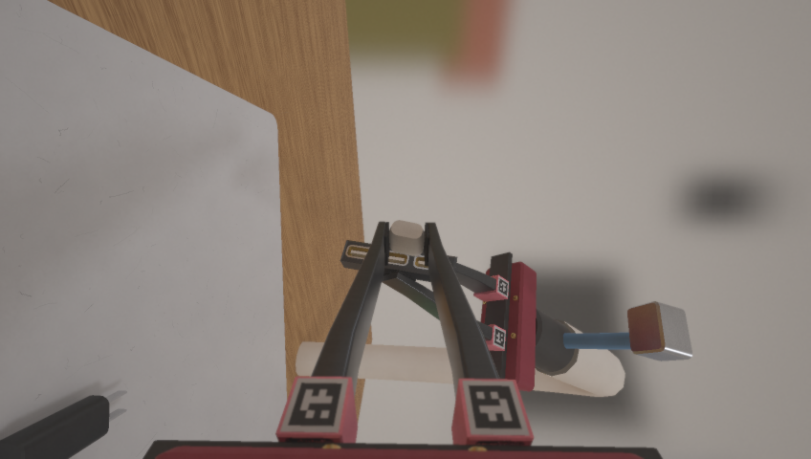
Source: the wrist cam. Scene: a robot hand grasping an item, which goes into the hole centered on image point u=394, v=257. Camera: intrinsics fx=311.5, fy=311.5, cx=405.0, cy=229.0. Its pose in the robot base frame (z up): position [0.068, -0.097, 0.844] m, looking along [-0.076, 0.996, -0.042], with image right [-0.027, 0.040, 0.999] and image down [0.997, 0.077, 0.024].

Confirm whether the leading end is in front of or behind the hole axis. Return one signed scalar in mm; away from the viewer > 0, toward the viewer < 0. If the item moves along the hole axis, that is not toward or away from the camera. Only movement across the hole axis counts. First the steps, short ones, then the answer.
Leading end at (406, 250), hole at (394, 257)
Gap along the axis ≈ 22.5 mm
Pushed straight in, it lands at (408, 263)
Its miss has a component of 8.0 px toward the viewer
Scale that way ≈ 1.29 px/mm
Offset = 8.0 / 1.29 = 6.2 mm
So: -6.2

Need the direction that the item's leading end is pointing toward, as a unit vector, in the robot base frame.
[0.41, 0.91, -0.03]

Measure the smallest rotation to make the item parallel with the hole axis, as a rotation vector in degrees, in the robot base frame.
[3, -1, -1]

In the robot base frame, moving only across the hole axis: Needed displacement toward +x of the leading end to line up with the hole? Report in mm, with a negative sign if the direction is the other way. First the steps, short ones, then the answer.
Move to the right ≈ -9.3 mm, along [-0.18, 0.06, 0.98]
Move away from the viewer ≈ 6.2 mm, along [-0.89, 0.41, -0.19]
x: -9.3 × -0.18 + 6.2 × -0.89 = -3.8 mm
So: -3.8

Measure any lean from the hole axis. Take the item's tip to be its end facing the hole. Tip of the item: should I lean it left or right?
Right.

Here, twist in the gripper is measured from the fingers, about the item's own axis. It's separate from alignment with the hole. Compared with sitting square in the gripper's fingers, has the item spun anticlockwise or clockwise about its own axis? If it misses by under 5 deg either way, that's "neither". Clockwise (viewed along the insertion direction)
Clockwise

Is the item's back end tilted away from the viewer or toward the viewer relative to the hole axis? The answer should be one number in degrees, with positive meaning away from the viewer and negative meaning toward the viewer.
-1
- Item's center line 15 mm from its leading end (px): (406, 239)
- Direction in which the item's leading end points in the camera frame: [0.00, 0.48, 0.88]
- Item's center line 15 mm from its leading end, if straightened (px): (405, 239)
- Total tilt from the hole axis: 3 deg
